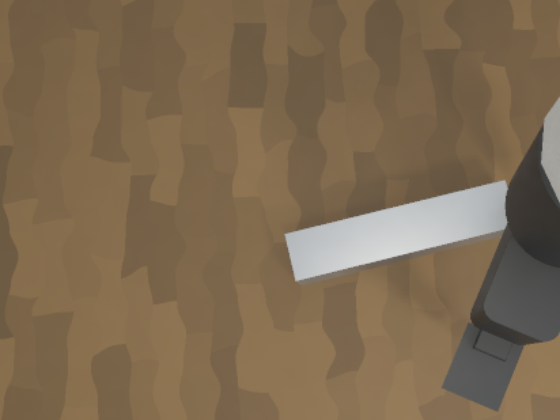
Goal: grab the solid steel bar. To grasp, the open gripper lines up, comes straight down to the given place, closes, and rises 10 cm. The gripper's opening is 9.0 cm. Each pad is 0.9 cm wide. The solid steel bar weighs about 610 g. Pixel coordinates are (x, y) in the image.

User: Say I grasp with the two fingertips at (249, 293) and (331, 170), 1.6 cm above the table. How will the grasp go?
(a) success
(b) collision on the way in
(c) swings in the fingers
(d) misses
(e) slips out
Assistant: e
